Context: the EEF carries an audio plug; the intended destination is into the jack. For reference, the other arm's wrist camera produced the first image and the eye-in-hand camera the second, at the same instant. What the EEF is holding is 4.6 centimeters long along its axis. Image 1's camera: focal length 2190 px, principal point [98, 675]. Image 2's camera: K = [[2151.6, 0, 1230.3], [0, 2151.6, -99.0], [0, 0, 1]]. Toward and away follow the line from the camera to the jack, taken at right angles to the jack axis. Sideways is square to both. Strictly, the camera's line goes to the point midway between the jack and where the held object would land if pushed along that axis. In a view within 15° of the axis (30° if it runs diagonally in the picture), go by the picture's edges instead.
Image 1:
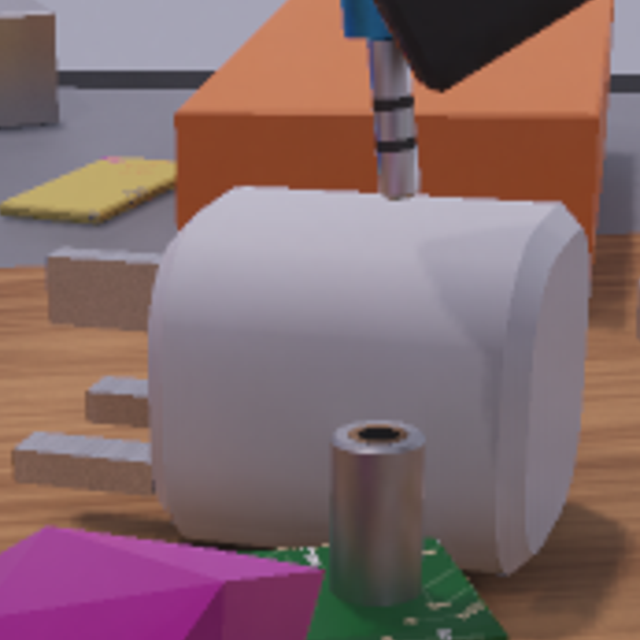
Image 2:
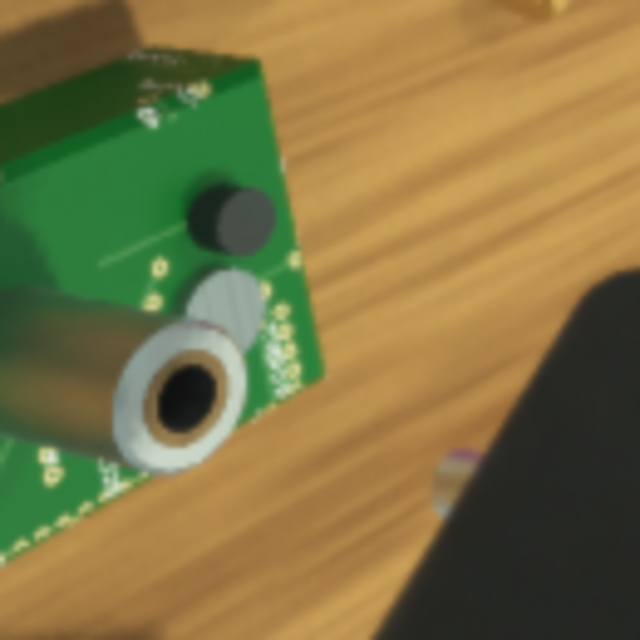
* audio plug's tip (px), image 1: [400, 196]
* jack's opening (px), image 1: [378, 434]
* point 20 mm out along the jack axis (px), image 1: [383, 214]
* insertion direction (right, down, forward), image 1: [0.03, 0.91, 0.42]
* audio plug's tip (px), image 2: [446, 481]
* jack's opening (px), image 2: [186, 398]
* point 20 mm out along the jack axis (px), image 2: [449, 458]
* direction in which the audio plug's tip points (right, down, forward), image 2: [-0.94, -0.05, 0.34]
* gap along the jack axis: 21.3 mm
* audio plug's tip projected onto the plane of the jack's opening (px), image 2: [163, 414]
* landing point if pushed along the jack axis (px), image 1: [394, 432]
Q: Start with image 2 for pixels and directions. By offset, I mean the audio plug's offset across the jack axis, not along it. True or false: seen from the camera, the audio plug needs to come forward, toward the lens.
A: False
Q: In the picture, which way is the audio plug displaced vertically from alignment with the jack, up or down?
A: Down
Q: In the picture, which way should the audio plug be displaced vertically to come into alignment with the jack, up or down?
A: Up
